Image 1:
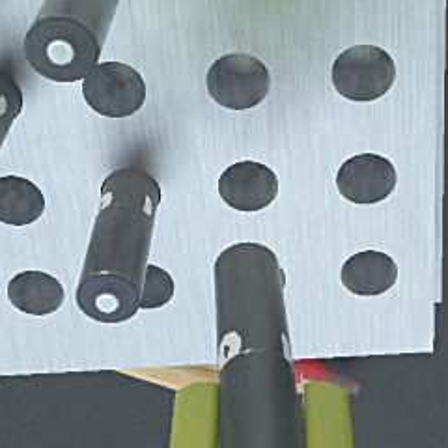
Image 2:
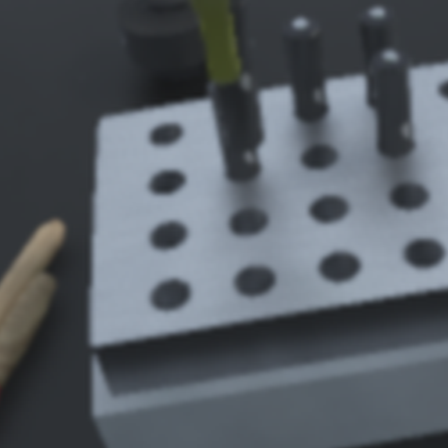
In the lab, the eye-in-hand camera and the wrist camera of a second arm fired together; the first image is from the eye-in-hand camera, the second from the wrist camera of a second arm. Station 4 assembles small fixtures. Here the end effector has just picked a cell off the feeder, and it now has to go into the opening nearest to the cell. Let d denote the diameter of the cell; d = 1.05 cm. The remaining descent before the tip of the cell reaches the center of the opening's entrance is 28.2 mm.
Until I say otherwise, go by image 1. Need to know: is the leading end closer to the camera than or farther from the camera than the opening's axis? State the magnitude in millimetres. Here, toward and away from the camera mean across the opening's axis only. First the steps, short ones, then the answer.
Image 1: leading end at (246, 267), opening at (248, 186)
Image 2: leading end at (245, 139), opening at (248, 222)
Let g be the gap along the axis, d the offset away from image 1's camera, and s the offset to the right in image 1
s ≈ 0.0 mm
In image 1 it looks 12.8 mm out along the axis: 0.55 g + 0.83 d = 12.8
In image 2 it looks 20.4 mm out along the axis: 0.74 g + 0.11 d - 0.67 s = 20.4
Solving: g = 28.0 mm, d = -3.2 mm
Final answer: Closer, 3.2 mm

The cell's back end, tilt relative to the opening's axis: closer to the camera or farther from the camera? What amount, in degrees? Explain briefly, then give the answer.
If it were straight, the cell would be seen about 38° from end-on
It's seen about 37° from end-on
Its back end leans 38 - 37 = 1° closer to the camera, so its leading end points farther from the camera
Final answer: Closer, 1°

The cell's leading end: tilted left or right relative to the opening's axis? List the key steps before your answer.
Leading end at (246, 267)
30 mm back along its center line: (259, 408)
If it were straight, that would be at (243, 411)
The difference has a component of 15.9 px right
At about 7.62 px/mm, that's 15.9 / 7.62 = 2.1 mm
Its back end leans asin(2.1 / 30) = 4° that way, so its leading end points left
Final answer: Left
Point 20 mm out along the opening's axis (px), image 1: (246, 252)
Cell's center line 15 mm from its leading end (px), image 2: (237, 94)
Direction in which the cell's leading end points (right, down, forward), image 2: [-0.01, 0.61, 0.80]
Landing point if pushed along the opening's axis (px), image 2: (260, 221)
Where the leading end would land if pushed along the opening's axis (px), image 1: (248, 172)

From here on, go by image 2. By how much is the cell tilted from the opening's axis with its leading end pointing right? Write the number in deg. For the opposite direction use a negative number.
-1
